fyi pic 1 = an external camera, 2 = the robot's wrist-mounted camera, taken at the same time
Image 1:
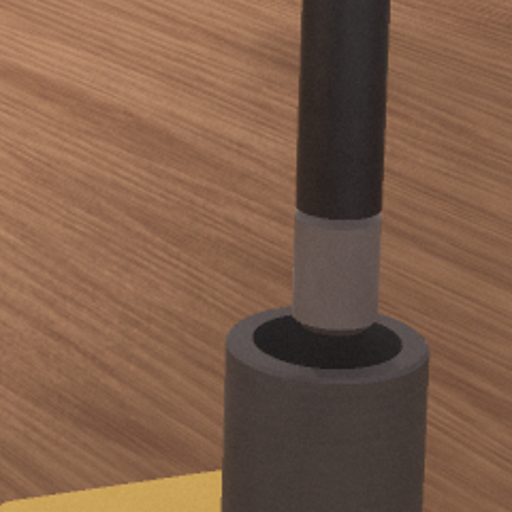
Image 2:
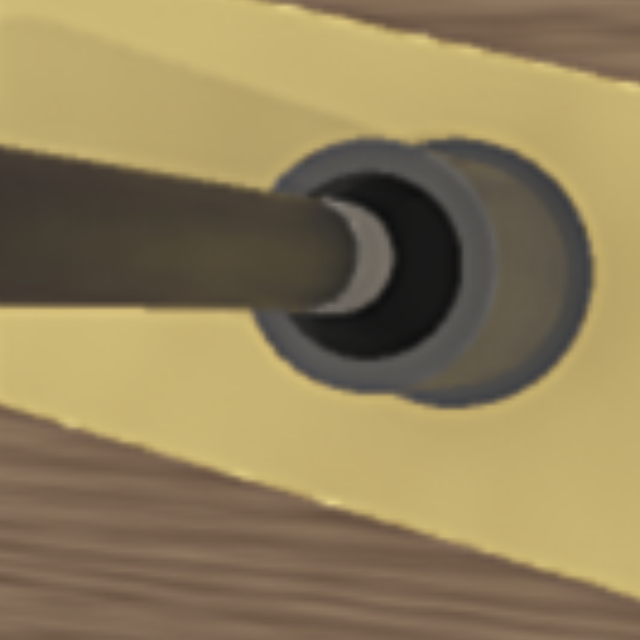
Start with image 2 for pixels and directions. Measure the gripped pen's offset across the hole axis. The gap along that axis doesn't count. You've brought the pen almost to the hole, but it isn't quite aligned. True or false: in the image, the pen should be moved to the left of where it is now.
False
